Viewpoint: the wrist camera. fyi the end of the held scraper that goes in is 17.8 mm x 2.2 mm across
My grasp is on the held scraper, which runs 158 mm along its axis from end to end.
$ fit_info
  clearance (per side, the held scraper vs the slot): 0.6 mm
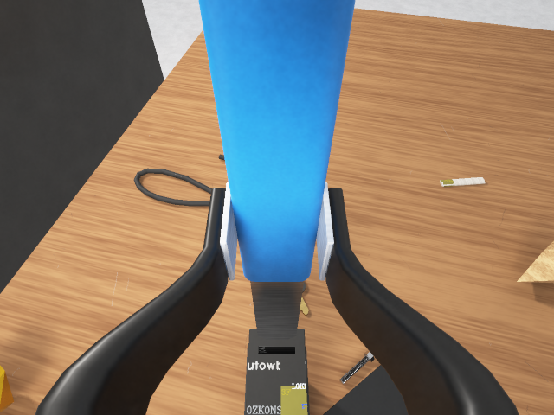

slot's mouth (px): (276, 350)
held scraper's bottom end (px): (276, 338)
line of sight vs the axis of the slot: 15°
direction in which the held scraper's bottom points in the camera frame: [0.00, 0.60, 0.80]
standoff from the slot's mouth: 19 mm
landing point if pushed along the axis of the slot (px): (276, 350)

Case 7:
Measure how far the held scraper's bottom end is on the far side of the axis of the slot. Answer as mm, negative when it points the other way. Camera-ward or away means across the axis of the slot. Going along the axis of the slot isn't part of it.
0

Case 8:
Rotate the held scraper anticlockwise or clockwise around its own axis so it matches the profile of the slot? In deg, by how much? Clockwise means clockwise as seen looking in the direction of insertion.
0°
